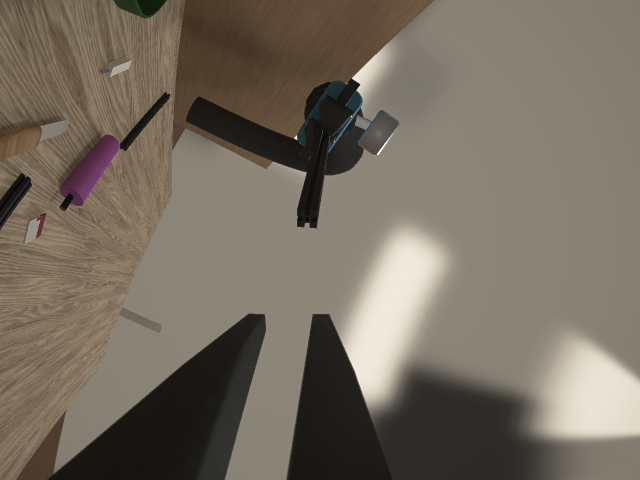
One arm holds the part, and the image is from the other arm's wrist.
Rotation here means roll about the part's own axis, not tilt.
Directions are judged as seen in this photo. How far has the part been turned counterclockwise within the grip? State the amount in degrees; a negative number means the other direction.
30
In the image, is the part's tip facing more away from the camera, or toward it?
toward
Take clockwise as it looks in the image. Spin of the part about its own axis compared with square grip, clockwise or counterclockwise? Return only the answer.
counterclockwise
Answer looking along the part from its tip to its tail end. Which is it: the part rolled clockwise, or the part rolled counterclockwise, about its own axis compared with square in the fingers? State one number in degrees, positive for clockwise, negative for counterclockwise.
-30
